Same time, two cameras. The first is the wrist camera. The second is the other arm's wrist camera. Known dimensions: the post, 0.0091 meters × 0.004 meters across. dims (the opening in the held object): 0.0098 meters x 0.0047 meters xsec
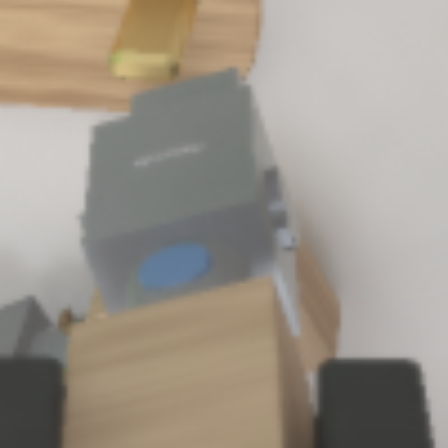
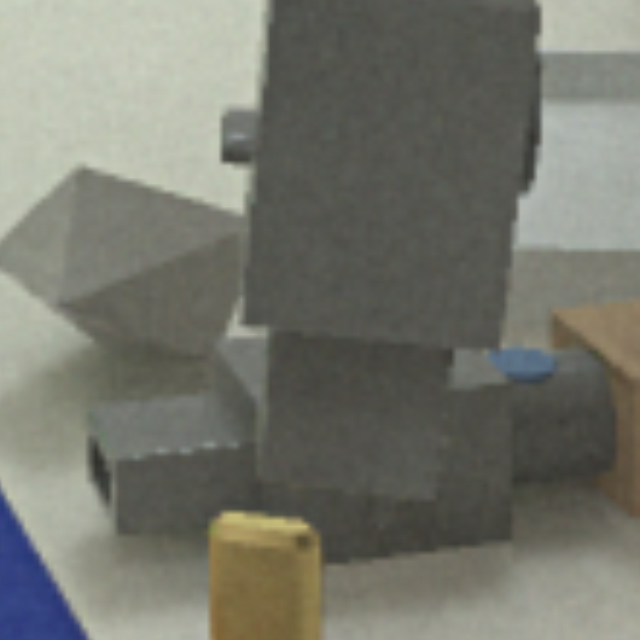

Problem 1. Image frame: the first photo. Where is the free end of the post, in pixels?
(142, 71)
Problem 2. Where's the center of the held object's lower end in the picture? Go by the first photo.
(193, 109)
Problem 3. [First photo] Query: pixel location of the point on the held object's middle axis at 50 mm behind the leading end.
(192, 345)
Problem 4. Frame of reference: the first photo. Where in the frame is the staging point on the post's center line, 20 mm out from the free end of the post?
(118, 149)
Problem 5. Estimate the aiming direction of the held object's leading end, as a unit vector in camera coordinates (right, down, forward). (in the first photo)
[0.01, -0.50, 0.87]
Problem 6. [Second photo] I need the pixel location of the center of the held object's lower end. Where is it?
(345, 466)
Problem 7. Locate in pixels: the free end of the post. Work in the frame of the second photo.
(263, 522)
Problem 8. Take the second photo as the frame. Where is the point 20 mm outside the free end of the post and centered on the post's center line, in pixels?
(258, 282)
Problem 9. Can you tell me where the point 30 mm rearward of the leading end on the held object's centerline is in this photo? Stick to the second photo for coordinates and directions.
(385, 96)
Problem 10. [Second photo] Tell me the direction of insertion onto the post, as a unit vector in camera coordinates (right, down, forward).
[0.04, 0.98, 0.19]
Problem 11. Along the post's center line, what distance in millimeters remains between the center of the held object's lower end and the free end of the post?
6.4 mm
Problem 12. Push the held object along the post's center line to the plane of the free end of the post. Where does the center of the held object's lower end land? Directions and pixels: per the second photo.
(346, 543)
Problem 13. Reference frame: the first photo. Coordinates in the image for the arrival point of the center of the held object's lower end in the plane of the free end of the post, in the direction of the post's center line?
(199, 84)
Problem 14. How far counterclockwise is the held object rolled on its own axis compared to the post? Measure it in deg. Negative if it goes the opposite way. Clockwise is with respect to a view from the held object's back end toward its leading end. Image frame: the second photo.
+17
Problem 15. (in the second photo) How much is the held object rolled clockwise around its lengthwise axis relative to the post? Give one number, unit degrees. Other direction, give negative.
-17
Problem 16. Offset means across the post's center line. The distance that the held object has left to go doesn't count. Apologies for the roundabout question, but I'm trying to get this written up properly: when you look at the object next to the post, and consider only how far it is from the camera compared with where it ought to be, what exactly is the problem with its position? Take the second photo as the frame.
It's too close to the camera
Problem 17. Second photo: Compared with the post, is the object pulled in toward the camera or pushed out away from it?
Pulled in
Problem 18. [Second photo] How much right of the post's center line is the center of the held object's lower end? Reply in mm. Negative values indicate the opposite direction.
+6.4
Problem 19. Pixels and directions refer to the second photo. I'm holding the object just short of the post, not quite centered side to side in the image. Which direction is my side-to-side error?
Rightward.
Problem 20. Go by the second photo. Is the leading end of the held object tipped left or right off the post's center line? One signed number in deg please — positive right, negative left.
-6
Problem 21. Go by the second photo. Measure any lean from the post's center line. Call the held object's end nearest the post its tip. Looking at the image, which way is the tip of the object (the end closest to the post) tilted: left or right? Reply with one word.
left
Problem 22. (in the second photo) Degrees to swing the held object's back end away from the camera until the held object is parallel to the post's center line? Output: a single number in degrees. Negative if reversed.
+2
